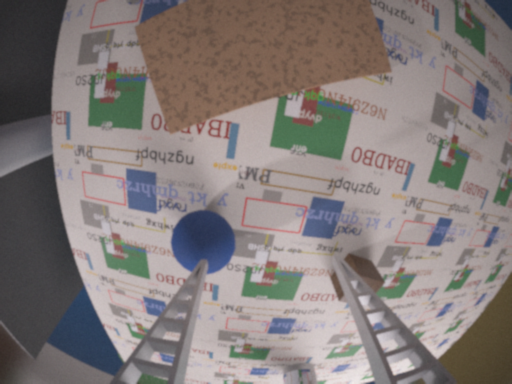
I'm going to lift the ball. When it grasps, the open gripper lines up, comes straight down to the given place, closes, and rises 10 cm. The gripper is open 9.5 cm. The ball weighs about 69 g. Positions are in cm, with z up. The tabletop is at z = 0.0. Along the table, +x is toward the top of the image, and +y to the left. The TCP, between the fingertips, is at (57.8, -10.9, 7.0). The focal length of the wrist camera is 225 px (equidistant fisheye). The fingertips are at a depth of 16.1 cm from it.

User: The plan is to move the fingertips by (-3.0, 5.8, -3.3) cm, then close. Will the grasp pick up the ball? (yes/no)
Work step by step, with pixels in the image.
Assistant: Open fingertips: (160, 261) and (256, 263)
Their height above the table: 3.8 cm
Way in: clear.
The fingers overlap it by 1.8 cm from their tips.
They meet a corner or a slope.
That's too steep for friction to hold.
Answer: no

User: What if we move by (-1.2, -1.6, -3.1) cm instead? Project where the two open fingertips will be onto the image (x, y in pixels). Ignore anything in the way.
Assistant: (232, 251) and (336, 247)

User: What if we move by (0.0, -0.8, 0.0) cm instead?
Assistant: (217, 263) and (342, 258)

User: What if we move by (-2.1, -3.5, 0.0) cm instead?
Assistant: (254, 283) and (365, 274)

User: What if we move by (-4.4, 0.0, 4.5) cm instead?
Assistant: (206, 344) and (335, 338)

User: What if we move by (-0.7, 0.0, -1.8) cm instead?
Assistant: (212, 255) and (325, 252)

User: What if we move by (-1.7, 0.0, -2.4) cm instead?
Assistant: (214, 260) and (321, 256)

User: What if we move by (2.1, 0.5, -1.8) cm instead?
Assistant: (202, 226) and (324, 223)
